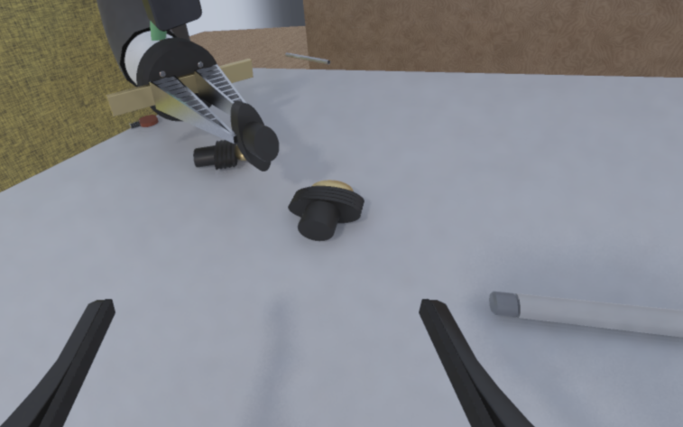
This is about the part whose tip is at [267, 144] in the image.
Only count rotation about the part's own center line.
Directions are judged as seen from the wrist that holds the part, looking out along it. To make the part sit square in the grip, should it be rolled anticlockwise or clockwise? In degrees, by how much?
anticlockwise, 6°
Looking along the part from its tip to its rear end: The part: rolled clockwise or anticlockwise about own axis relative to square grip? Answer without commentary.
anticlockwise
